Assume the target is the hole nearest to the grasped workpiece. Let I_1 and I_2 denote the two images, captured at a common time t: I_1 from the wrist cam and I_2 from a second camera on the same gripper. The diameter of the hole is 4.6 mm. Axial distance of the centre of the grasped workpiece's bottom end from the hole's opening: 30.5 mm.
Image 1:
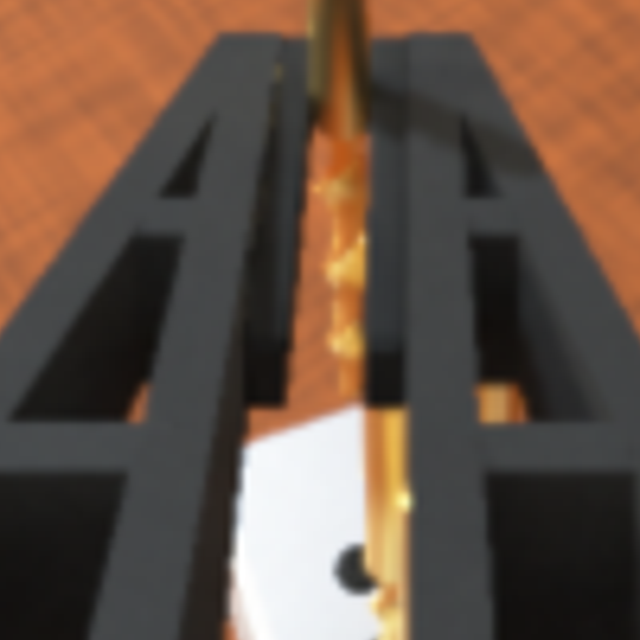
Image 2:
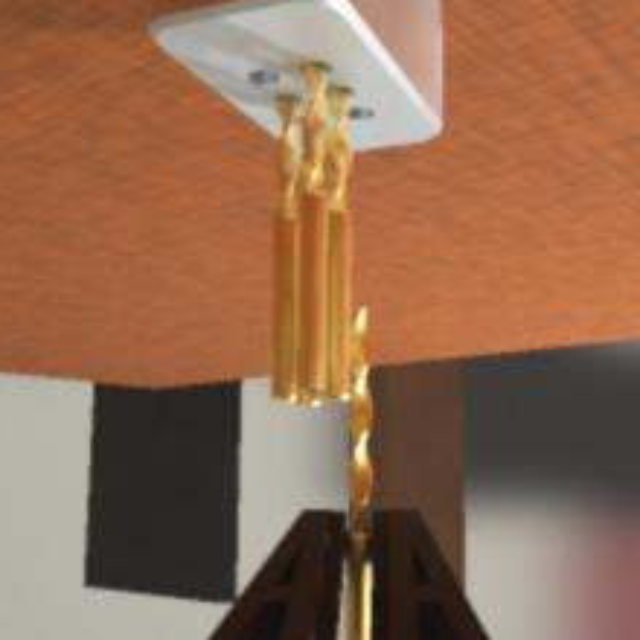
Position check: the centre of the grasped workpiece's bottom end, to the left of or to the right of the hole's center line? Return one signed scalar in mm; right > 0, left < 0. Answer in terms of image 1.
0
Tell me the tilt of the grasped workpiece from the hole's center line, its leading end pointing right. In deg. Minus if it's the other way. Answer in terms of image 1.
0
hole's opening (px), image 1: (360, 568)
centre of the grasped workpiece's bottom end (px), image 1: (351, 377)
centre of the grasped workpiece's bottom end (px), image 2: (360, 310)
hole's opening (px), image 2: (359, 114)
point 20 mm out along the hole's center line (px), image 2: (359, 240)
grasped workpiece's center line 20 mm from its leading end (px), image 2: (359, 445)
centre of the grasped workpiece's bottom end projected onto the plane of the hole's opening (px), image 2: (361, 116)
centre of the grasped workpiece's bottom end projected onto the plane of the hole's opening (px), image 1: (358, 560)
